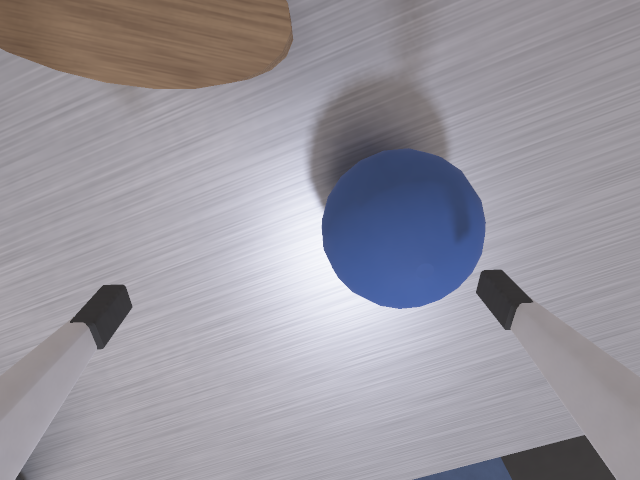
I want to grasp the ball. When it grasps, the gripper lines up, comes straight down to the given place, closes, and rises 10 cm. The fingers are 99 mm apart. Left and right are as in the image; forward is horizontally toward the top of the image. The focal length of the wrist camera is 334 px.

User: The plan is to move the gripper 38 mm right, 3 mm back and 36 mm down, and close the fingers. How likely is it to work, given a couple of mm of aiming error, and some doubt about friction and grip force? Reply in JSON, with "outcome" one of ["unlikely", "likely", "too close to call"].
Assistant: {"outcome": "likely"}

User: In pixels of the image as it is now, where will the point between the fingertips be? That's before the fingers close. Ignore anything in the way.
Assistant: (403, 238)

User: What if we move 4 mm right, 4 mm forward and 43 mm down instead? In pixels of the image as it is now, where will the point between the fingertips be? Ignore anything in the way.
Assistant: (315, 216)

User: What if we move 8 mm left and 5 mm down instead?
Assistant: (280, 280)
